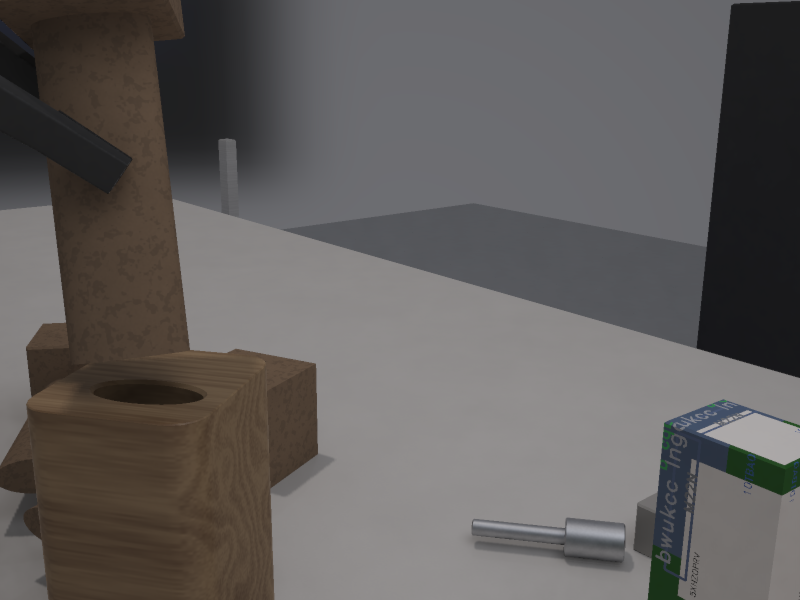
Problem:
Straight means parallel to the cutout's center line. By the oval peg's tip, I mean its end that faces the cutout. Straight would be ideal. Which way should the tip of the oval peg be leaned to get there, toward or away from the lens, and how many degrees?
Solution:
Away from the lens, 17°
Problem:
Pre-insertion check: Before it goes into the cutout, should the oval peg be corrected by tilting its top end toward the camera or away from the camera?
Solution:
Its top end should be tilted 17° toward the camera.
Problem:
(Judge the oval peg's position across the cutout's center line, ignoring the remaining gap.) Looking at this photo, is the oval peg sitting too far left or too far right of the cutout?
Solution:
It's sitting too far left.
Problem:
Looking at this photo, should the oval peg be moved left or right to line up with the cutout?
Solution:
It should be moved right.
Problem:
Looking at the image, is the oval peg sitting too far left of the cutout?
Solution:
Yes
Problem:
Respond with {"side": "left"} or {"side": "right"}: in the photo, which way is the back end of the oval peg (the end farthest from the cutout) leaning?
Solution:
{"side": "left"}
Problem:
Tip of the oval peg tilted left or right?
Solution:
Right
